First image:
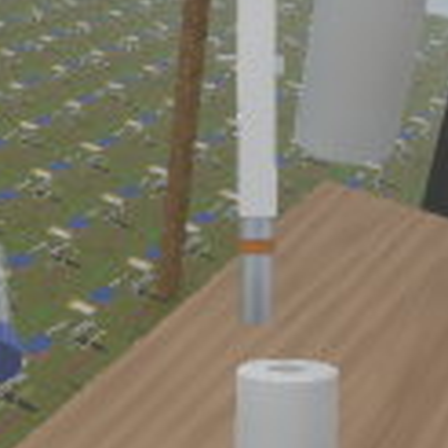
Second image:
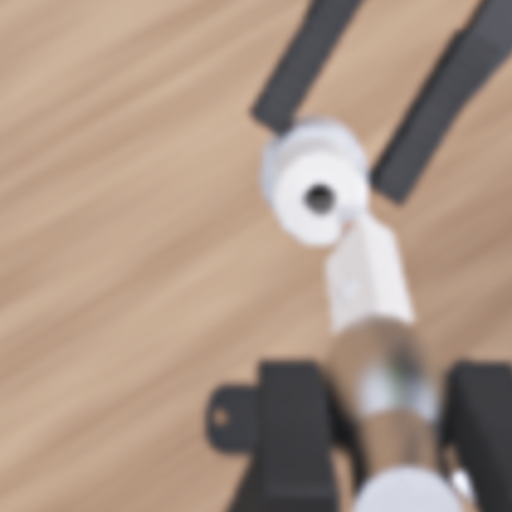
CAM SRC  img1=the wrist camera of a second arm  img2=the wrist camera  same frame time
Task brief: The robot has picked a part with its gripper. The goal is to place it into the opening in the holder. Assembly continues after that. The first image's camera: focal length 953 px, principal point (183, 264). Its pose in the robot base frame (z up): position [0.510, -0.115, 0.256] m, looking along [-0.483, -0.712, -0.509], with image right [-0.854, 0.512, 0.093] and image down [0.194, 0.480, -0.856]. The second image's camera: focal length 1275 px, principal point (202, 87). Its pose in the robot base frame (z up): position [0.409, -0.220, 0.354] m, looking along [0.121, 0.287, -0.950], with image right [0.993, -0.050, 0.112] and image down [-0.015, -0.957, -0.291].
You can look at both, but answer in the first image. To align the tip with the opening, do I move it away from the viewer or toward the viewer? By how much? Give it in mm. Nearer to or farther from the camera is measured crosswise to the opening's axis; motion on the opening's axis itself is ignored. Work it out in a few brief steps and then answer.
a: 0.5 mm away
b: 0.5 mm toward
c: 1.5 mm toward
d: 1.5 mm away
The first image: tip at (256, 323), opening at (287, 368)
The second image: tip at (352, 217), opening at (320, 199)
Let g be the gap along the axis, d the offset away from the first image's camera, and s the offset to the right in the first image
s ≈ -3.8 mm
In the first image it looks 5.3 mm out along the axis: 0.98 g + 0.19 d = 5.3
In the second image it looks 3.6 mm across the axis (right is positive): -0.77 d - 0.64 s = 3.6
Solving: g = 5.7 mm, d = -1.5 mm
=> d
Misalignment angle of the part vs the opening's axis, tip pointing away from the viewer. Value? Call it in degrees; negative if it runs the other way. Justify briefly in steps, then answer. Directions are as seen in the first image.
If it were straight, the part would be seen about 82° from end-on
It's seen about 85° from end-on
Its tail end leans 85 - 82 = 3° away from the viewer, so its tip points toward the viewer
=> -3
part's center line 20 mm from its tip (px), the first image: (256, 156)
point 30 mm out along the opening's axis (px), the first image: (290, 119)
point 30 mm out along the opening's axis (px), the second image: (335, 261)
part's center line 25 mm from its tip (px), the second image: (364, 283)
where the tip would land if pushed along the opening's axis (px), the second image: (349, 207)
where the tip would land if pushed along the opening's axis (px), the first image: (256, 369)
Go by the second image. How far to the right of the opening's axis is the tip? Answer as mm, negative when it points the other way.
3.9
